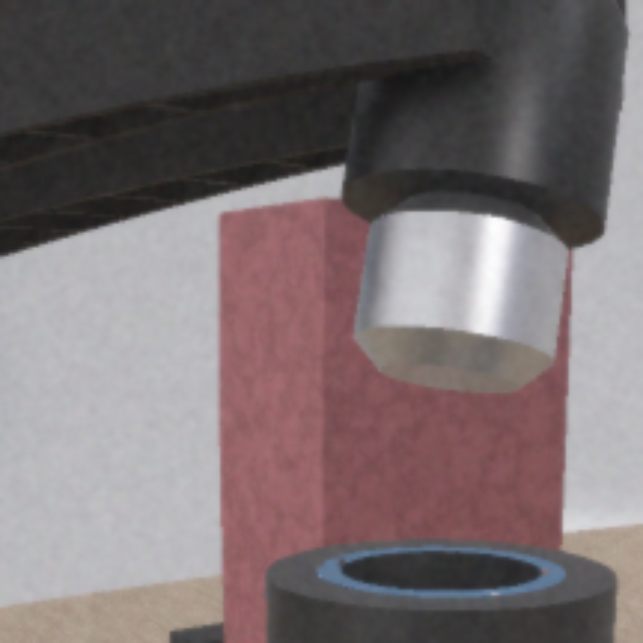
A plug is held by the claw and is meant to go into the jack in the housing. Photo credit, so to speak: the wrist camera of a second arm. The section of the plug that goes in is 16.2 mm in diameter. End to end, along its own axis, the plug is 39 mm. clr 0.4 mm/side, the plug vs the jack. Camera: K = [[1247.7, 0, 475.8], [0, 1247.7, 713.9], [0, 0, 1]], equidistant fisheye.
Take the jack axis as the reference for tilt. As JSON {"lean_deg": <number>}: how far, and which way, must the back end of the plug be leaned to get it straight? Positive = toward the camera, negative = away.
{"lean_deg": 12}
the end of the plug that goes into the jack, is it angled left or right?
left
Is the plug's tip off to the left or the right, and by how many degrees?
The left, 7°
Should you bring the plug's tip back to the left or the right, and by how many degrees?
The right, 7°
